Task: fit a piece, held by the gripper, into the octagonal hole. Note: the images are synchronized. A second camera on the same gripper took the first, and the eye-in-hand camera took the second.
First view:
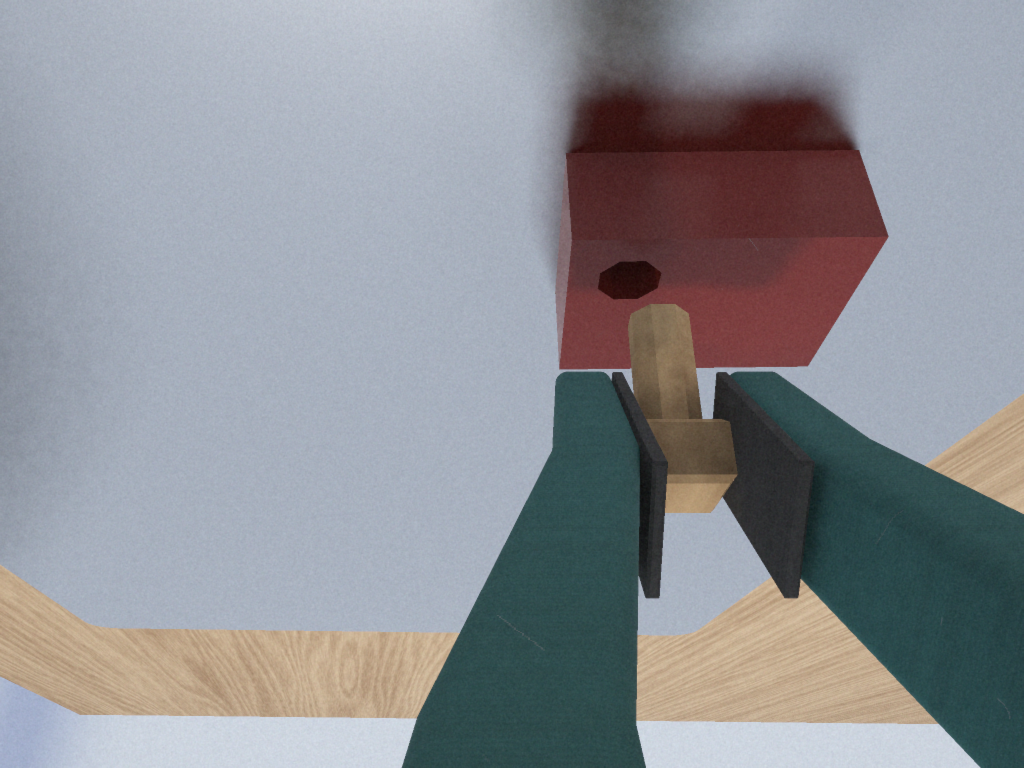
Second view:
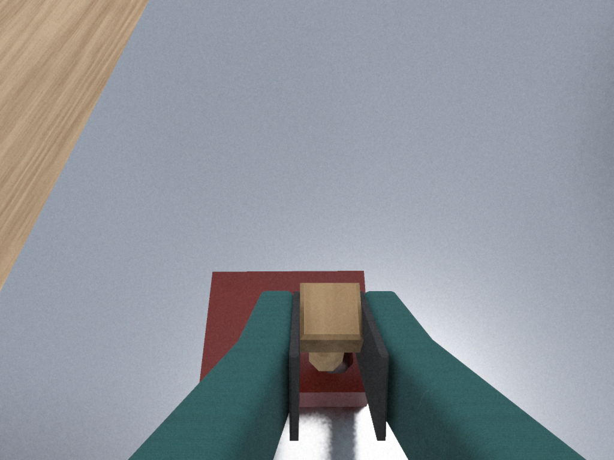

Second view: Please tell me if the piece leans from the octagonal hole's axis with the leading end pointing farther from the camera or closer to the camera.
closer
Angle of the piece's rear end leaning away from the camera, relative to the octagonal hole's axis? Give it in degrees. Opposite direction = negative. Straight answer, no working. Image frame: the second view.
2
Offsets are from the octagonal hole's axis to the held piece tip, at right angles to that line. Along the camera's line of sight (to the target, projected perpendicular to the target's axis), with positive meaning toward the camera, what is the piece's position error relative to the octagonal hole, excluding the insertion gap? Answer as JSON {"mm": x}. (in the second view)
{"mm": 3}
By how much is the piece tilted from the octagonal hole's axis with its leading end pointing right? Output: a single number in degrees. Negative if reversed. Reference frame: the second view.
0
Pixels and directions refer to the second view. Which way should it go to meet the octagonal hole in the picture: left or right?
Right
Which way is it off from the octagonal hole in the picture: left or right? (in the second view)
Left
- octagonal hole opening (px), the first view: x=629, y=280
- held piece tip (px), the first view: x=657, y=320
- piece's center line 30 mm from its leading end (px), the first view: x=675, y=484
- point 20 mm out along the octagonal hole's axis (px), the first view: x=639, y=374
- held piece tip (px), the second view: x=325, y=354
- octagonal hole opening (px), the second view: x=335, y=356
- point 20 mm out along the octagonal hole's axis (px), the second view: x=338, y=334
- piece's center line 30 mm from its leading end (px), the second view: x=330, y=312
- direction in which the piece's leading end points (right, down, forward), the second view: [-0.01, 0.56, 0.83]
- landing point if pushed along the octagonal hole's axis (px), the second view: x=324, y=365
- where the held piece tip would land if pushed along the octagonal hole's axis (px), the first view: x=651, y=270
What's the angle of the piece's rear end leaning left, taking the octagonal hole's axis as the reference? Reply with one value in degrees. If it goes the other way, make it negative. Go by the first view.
1
